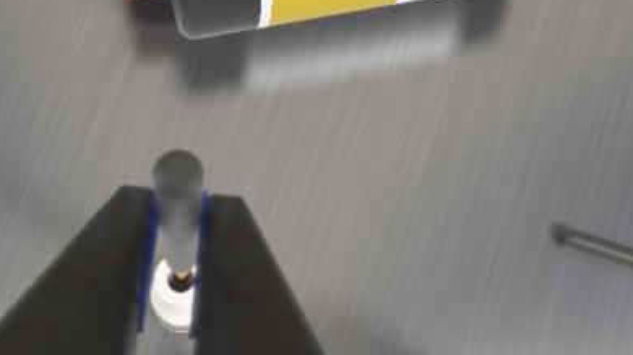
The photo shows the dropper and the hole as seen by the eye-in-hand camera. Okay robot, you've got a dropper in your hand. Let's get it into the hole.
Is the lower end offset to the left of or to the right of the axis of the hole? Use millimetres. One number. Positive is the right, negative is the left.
0.2
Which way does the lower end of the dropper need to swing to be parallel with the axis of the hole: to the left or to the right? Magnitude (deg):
0 degrees
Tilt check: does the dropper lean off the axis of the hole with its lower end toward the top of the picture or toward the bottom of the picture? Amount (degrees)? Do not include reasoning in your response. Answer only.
0 degrees
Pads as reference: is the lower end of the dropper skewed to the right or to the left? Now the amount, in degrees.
0 degrees
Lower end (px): (181, 275)
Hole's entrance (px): (180, 279)
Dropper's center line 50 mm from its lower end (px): (180, 235)
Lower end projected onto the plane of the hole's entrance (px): (181, 279)
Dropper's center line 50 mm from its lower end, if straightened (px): (180, 235)
